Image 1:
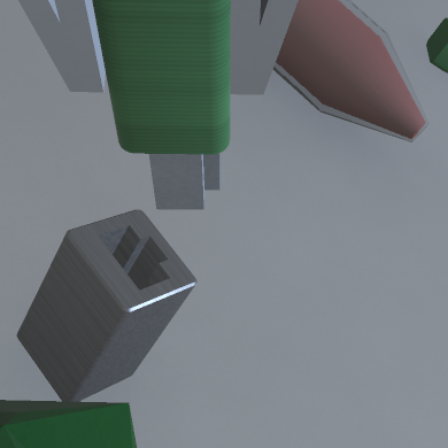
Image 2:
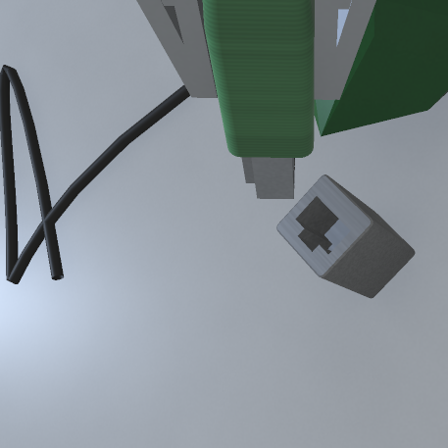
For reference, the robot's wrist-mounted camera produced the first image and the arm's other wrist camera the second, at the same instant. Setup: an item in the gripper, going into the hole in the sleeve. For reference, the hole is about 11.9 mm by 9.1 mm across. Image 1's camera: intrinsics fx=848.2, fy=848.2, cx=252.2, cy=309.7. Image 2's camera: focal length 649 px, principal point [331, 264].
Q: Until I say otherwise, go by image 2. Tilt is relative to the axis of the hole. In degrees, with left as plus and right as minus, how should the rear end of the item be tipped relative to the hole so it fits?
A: +25°

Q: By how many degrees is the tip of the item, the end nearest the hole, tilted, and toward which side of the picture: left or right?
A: 25° to the left

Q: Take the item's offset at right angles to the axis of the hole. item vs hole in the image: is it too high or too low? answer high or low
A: high

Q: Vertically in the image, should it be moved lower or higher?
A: Lower

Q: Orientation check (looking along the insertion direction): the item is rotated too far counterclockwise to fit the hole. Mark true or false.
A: False

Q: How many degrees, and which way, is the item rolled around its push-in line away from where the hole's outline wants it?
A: 39° clockwise.

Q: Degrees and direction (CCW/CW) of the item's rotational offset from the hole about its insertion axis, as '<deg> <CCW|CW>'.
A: 39 CW

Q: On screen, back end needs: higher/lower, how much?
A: Lower, 14°

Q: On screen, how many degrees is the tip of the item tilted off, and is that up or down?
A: 14°, down

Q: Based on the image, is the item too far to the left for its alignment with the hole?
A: No
